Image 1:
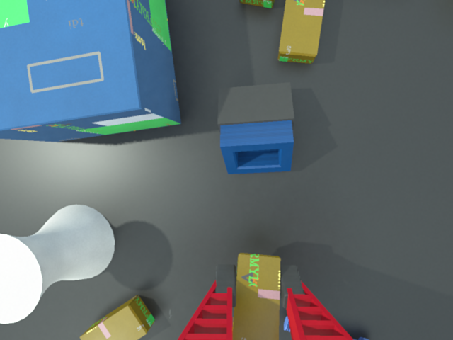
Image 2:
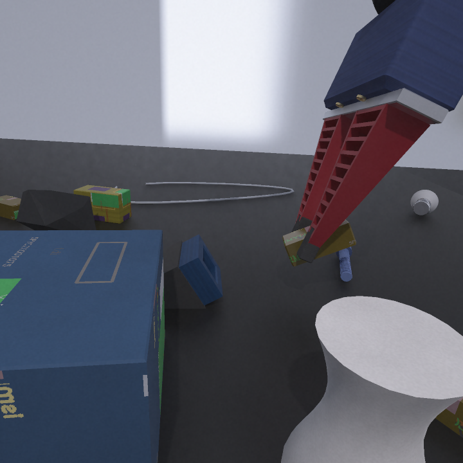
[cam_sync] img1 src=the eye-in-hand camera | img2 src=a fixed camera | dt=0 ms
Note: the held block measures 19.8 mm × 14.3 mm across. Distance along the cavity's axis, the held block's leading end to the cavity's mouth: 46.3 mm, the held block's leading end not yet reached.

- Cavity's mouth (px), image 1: (257, 159)
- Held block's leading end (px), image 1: (258, 256)
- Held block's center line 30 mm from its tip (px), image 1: (254, 323)
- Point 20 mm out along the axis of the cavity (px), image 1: (259, 195)
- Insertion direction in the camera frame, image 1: [0.01, -0.88, 0.47]
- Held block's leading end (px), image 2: (286, 251)
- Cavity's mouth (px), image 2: (210, 263)
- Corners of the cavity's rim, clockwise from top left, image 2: (203, 245), (216, 265), (217, 282), (203, 261)
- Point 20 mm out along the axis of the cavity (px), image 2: (238, 249)
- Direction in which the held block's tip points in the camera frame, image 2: [-0.92, 0.36, 0.17]
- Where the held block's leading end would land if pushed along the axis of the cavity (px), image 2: (221, 283)
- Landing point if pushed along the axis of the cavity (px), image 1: (255, 173)
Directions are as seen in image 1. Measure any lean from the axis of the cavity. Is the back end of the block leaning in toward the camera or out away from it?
away
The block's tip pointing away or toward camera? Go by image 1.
toward
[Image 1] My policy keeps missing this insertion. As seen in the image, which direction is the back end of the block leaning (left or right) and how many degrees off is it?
Left, 5 degrees
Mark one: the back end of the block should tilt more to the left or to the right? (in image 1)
right
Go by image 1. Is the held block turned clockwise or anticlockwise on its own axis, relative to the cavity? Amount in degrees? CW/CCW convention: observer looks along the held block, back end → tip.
Clockwise, 8 degrees
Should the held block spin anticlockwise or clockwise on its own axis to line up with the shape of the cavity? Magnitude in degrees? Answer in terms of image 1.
Anticlockwise, 8 degrees
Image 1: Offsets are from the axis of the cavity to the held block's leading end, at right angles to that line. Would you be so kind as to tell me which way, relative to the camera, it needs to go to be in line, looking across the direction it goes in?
Toward the camera
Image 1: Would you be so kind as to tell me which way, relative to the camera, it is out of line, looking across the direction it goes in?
Away from the camera
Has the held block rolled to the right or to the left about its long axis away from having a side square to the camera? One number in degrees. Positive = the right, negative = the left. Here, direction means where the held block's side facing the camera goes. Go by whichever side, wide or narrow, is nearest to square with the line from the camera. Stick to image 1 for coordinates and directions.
5
